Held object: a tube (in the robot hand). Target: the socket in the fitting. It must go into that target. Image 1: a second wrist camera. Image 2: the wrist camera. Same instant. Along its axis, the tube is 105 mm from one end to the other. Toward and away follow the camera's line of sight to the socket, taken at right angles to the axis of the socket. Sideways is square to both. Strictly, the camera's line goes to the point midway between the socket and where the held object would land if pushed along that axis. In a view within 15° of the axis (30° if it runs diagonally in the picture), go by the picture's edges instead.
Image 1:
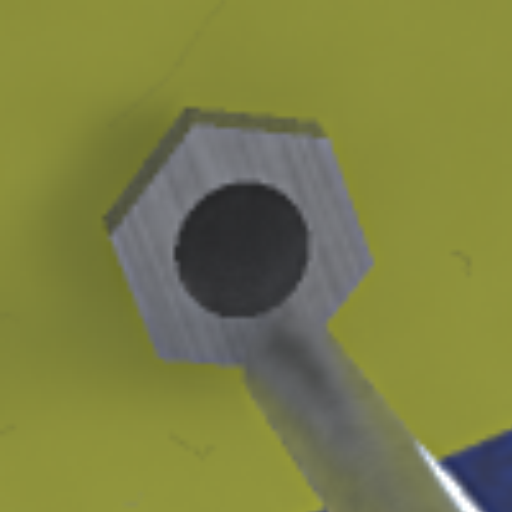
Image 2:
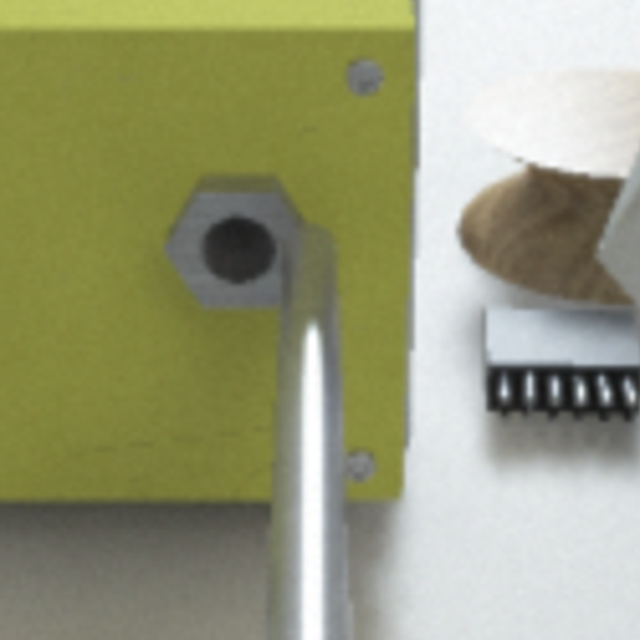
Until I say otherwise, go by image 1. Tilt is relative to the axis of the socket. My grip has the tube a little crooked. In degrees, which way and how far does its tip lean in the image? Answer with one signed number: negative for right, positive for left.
3.4°
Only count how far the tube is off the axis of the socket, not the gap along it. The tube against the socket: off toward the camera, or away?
away
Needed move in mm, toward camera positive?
8.0 mm
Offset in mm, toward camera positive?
-8.0 mm
